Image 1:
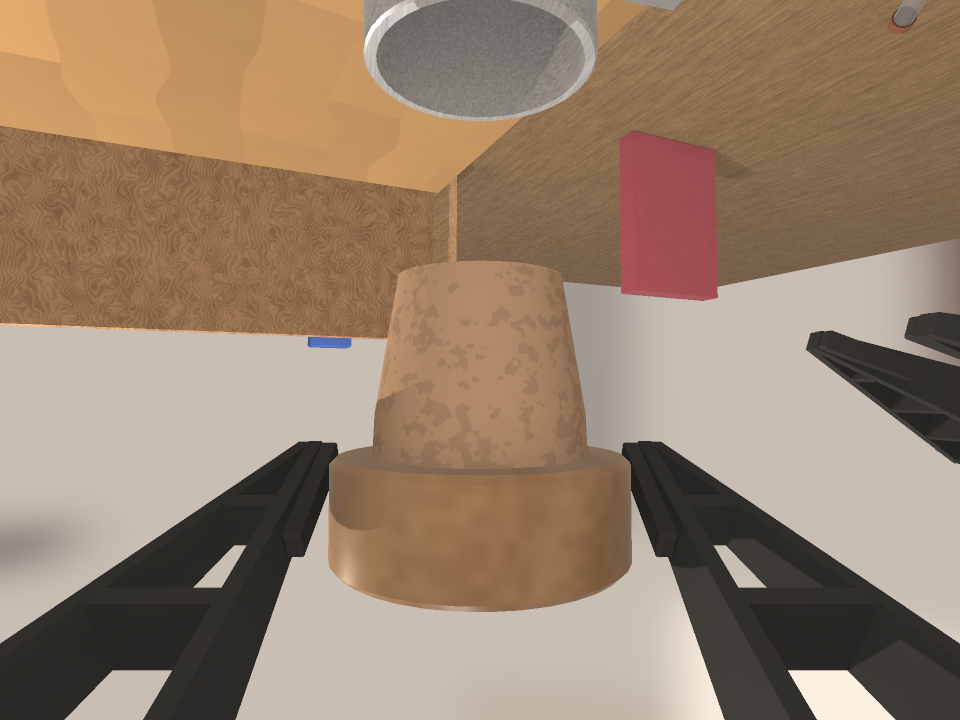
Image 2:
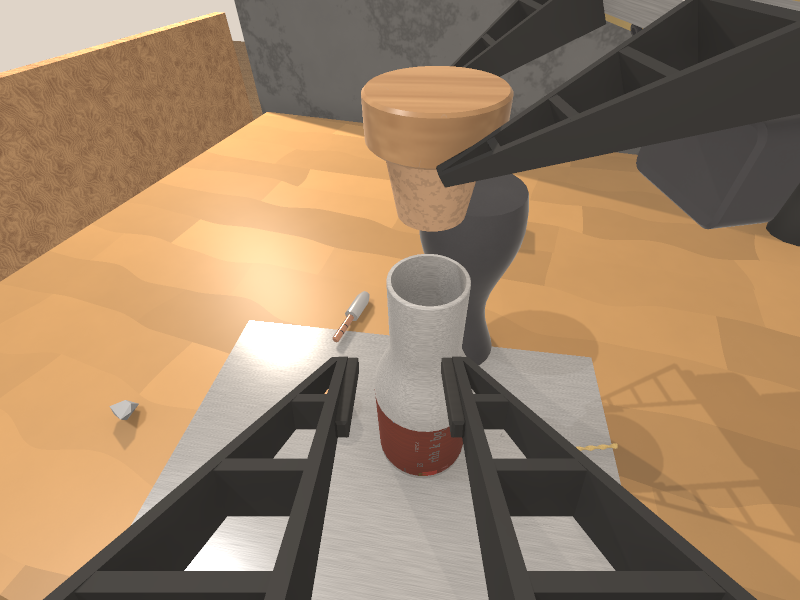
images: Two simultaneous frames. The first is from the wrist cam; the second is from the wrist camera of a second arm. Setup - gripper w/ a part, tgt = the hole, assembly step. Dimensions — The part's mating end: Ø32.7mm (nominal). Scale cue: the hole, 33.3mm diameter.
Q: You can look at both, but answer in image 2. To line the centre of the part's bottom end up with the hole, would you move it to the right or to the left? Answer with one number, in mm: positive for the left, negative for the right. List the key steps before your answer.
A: Leading end at (431, 211), hole at (428, 279)
Gap along the axis ≈ 34.4 mm
Pushed straight in, it lands at (428, 279)
Its miss has a component of 0.4 px to the left
Scale that way ≈ 2.27 px/mm
Offset = 0.4 / 2.27 = 0.2 mm
=> -0.2
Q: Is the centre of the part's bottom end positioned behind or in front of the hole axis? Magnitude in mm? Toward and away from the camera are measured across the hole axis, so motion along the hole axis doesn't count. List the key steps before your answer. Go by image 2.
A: Image 2: leading end at (431, 211), hole at (428, 279)
Image 1: leading end at (480, 278), hole at (480, 68)
Let g be the gap along the axis, d the offset away from image 2's camera, and s the offset to the right in image 2
s ≈ -0.2 mm
In image 2 it looks 25.7 mm out along the axis: 0.75 g + 0.66 d = 25.7
In image 1 it looks 0.0 mm across the axis (right is positive): -0.98 d + 0.18 s = 0.0
Solving: g = 34.3 mm, d = 0.0 mm
=> 0.0 mm
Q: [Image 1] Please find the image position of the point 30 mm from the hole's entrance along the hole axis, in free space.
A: (480, 251)
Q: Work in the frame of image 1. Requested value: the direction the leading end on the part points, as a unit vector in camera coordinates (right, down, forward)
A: [0.00, -1.00, 0.05]
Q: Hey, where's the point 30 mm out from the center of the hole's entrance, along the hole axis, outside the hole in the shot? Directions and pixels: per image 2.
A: (431, 221)
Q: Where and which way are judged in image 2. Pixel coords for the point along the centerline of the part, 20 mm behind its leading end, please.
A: (433, 161)
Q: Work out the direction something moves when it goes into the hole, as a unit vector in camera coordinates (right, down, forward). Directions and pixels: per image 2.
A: [0.02, 0.71, 0.70]
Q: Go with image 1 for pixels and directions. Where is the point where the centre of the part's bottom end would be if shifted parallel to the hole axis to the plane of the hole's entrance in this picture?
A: (480, 68)
